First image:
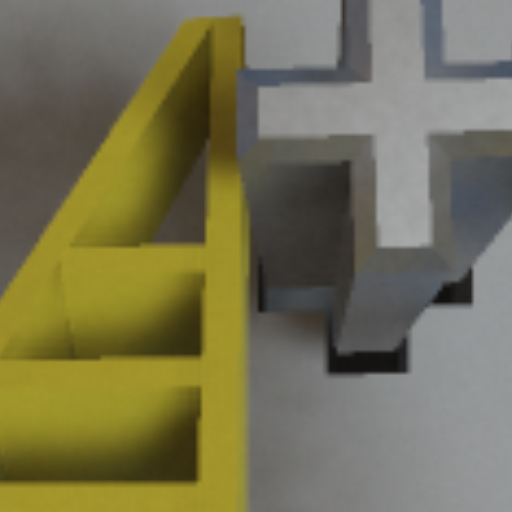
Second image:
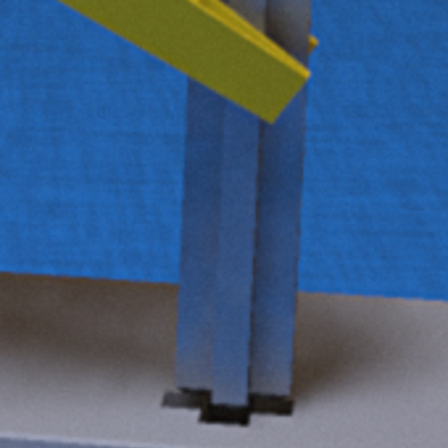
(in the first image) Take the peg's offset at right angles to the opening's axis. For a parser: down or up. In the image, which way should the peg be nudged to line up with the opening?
down

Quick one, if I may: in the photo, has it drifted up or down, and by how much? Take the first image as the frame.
Up, 0.6 mm
